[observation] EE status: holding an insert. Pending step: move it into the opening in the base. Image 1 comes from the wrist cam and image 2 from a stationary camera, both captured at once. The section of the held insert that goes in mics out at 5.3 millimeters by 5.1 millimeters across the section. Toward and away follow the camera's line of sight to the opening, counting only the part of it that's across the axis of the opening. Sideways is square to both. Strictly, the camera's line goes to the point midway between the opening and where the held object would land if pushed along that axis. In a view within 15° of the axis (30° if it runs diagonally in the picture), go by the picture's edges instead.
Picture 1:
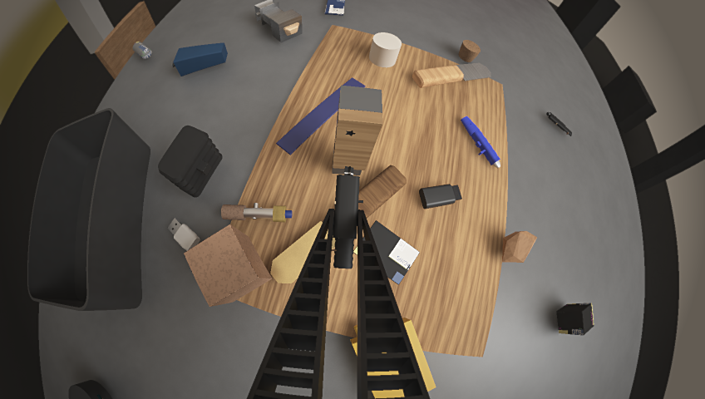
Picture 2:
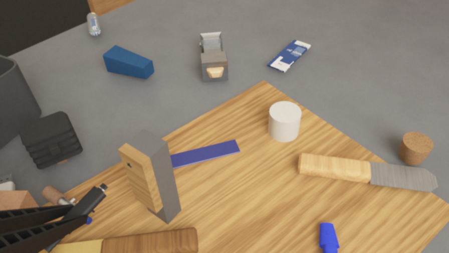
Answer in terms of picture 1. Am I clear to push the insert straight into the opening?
No. Tilt the insert's rear end 9° to the near side, pivoting on its tip. Then guide it straight in.
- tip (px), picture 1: (348, 167)
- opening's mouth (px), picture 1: (350, 133)
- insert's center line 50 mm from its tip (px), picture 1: (343, 258)
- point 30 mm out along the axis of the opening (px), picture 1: (348, 179)
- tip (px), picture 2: (105, 185)
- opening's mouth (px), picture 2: (129, 165)
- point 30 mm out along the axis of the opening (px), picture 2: (97, 192)
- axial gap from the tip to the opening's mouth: 22.7 mm
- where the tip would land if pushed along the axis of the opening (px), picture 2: (129, 165)
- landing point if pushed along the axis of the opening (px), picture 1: (350, 133)
